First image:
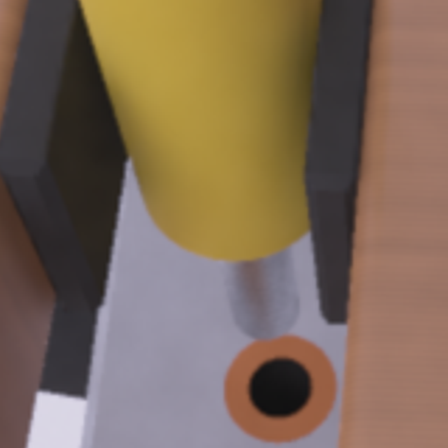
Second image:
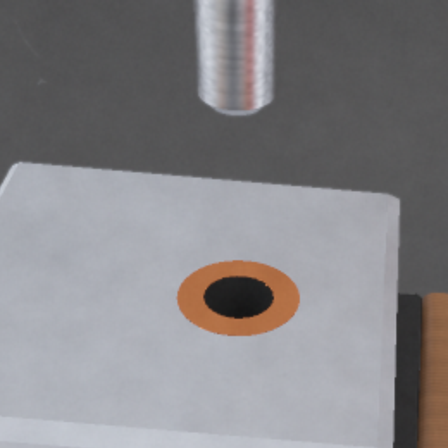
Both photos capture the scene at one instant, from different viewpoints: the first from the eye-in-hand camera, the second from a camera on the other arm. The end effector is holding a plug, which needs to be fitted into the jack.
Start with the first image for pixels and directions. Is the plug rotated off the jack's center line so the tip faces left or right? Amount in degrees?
right, 0.4°
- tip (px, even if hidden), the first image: [266, 311]
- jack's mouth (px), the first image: [280, 387]
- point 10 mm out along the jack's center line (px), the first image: [270, 329]
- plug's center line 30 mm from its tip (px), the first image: [214, 42]
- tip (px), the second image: [236, 102]
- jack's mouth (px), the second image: [238, 297]
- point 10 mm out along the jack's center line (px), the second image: [237, 148]
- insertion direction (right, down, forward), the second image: [-0.07, 0.71, 0.70]
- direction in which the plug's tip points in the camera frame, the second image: [-0.07, 0.71, 0.70]
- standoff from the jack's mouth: 13 mm
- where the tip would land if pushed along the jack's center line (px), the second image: [238, 297]
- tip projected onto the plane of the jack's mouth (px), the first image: [279, 387]
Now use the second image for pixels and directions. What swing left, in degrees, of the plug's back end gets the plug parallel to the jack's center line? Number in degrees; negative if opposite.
-0.1
